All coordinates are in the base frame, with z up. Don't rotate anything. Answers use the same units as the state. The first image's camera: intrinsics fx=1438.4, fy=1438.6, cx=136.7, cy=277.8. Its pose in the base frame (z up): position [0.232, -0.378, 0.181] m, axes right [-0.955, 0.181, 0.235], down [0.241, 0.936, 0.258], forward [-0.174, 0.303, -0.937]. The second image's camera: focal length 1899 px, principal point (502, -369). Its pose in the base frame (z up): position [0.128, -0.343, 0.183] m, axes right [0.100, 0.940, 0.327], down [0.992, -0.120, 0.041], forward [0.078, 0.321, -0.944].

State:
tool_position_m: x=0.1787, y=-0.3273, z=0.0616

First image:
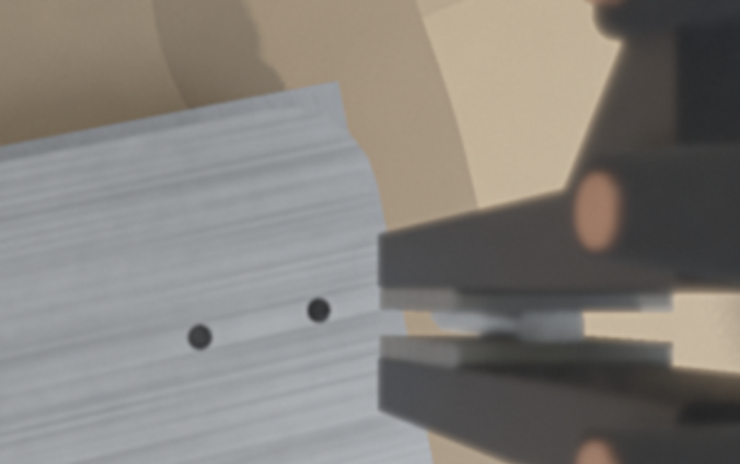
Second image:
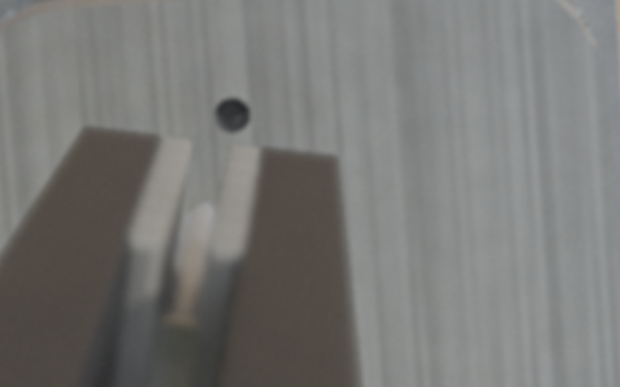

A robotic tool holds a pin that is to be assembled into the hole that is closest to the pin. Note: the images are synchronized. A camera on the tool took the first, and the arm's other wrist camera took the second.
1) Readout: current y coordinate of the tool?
-0.3273 m
